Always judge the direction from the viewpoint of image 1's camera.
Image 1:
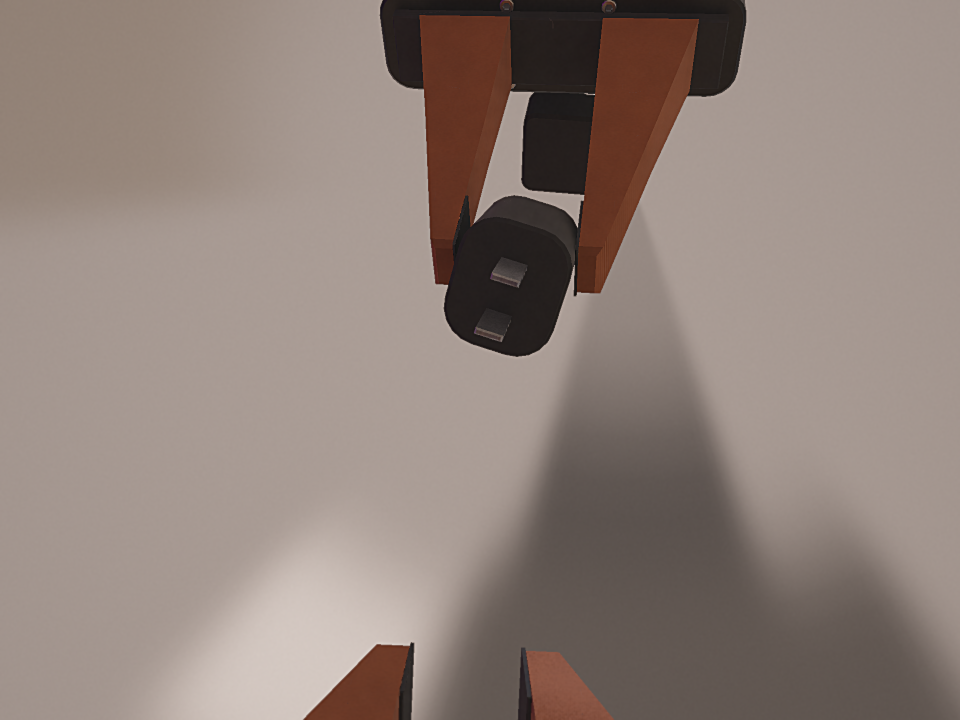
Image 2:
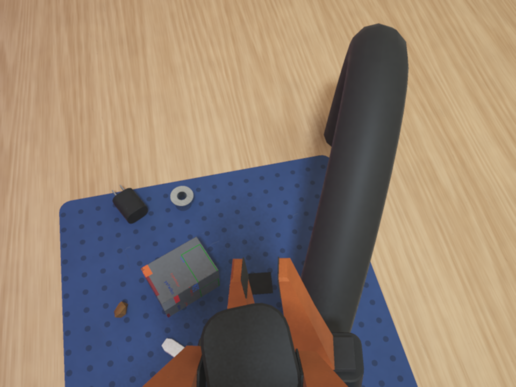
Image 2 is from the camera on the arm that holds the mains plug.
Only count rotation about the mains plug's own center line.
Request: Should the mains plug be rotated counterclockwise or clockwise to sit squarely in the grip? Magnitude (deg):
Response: Counterclockwise, 15°
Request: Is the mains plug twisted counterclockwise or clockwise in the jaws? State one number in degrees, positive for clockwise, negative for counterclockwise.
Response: 15
